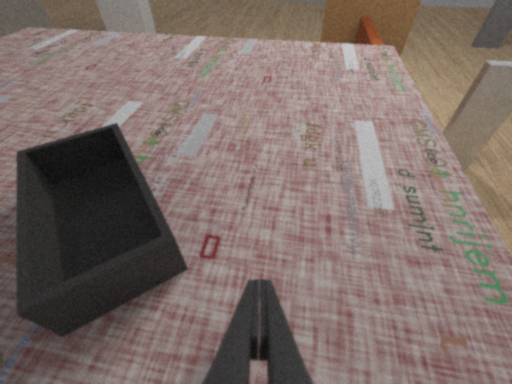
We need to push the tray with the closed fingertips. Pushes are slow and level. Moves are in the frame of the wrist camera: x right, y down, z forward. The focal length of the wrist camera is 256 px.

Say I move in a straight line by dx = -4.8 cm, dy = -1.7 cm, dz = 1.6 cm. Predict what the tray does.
It slides along with almost no turn.

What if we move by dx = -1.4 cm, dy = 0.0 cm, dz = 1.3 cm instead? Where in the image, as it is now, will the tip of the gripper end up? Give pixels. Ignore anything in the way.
[229, 276]

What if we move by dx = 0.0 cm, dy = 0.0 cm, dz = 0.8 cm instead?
[259, 280]

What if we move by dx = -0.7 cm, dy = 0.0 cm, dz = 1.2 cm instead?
[242, 277]

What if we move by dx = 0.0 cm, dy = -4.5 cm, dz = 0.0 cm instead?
[259, 175]
